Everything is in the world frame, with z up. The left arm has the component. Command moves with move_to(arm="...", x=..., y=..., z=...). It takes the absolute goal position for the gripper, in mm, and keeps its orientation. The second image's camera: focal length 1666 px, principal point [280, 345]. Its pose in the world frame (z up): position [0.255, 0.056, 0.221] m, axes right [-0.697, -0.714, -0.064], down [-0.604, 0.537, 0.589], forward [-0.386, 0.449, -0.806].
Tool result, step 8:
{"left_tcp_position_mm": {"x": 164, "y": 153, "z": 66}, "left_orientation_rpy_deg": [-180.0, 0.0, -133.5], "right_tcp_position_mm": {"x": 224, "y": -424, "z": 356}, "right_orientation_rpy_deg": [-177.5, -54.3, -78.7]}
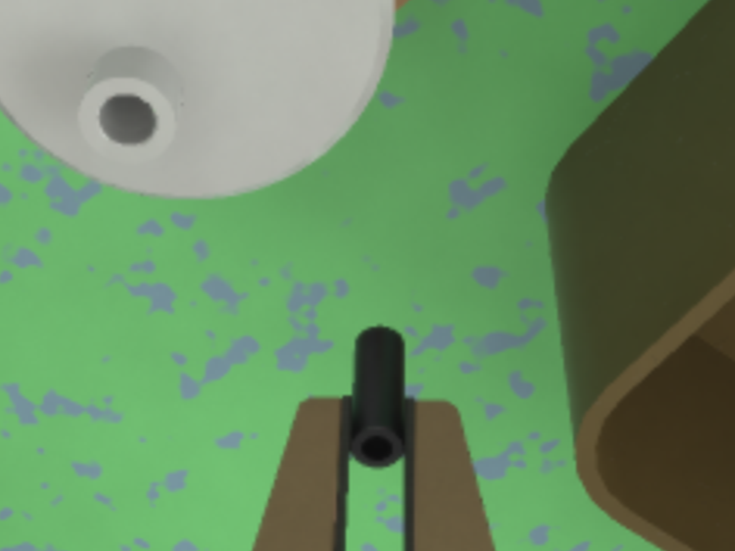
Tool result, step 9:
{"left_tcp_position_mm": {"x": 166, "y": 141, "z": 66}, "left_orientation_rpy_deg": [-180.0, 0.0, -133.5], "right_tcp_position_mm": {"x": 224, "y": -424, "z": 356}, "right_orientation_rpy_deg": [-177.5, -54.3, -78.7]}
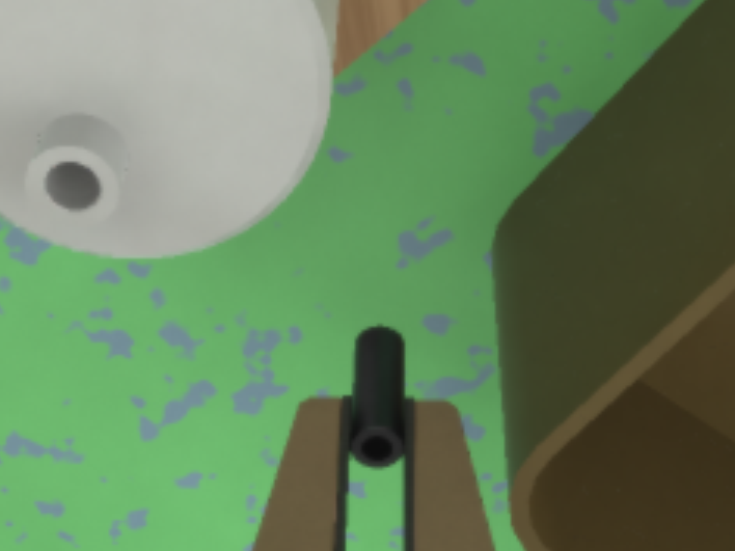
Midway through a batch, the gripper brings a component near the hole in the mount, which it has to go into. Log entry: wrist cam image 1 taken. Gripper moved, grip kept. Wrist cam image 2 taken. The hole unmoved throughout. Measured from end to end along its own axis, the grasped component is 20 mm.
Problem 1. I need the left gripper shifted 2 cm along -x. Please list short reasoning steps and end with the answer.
Now at {"x": 166, "y": 141, "z": 66}
Move by {"x": -20, "y": 0, "z": 0}
x: 166 - 20 = 146
y: 141 + 0 = 141
z: 66 + 0 = 66
Answer: move_to(arm="left", x=146, y=141, z=66)
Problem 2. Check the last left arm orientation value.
[-180.0, 0.0, -133.5]
